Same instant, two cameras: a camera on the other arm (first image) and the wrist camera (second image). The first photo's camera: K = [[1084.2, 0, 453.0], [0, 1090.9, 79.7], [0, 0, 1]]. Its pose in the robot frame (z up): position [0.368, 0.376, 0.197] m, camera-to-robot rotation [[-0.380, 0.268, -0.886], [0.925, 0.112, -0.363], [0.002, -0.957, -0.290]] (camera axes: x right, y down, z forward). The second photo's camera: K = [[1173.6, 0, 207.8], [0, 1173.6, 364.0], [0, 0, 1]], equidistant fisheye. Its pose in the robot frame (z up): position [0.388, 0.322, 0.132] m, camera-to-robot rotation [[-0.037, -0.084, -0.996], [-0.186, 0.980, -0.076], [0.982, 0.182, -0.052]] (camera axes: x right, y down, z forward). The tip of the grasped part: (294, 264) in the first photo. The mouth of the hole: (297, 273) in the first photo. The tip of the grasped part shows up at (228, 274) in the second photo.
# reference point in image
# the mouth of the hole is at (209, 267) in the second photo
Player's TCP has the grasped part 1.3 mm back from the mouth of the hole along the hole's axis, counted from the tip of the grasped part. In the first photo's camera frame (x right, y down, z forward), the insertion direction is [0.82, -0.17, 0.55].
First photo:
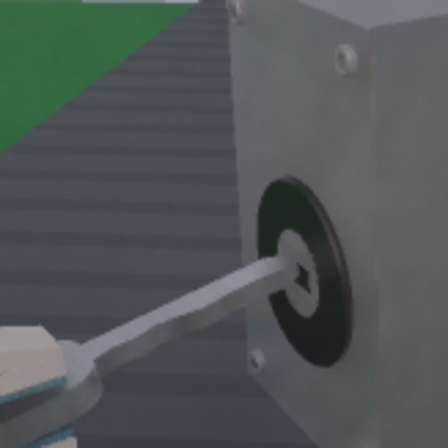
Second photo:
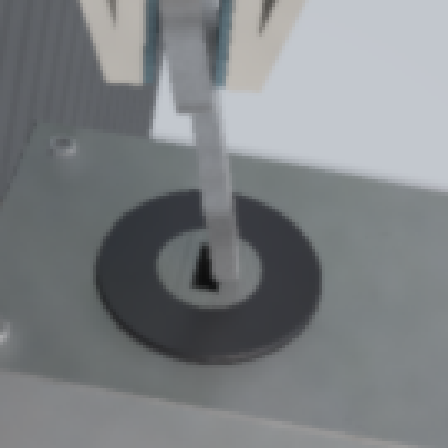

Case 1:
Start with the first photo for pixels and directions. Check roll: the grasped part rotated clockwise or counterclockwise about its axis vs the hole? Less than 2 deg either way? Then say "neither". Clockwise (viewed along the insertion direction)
counterclockwise
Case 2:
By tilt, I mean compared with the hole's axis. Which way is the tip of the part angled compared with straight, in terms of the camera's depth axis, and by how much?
Toward the camera, 3.2°
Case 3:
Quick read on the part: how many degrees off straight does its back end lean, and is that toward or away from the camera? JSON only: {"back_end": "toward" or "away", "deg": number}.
{"back_end": "away", "deg": 3.2}
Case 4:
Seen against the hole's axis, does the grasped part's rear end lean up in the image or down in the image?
down
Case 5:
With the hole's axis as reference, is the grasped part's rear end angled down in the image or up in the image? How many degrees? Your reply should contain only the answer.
down, 9.3 deg
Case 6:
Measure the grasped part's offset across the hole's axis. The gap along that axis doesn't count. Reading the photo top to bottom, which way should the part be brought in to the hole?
Toward the bottom
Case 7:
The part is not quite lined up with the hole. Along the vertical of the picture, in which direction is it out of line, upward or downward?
Upward
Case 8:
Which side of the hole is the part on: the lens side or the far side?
the lens side
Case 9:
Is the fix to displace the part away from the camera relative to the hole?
Yes
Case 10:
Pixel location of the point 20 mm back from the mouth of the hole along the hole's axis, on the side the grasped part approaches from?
(167, 311)
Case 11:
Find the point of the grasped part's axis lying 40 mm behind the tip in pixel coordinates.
(20, 397)
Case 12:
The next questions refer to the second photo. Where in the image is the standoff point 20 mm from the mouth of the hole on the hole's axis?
(221, 150)
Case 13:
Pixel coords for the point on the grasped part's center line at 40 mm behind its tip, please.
(191, 11)
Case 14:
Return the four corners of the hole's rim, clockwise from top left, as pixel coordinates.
(201, 242), (228, 247), (218, 293), (189, 288)
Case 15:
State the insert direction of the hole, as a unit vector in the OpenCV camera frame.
[-0.07, 0.60, 0.80]
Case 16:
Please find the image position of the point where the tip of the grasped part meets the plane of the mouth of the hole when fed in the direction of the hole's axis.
(227, 281)
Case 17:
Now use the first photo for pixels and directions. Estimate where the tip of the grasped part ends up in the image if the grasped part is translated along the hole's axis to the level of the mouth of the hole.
(302, 261)
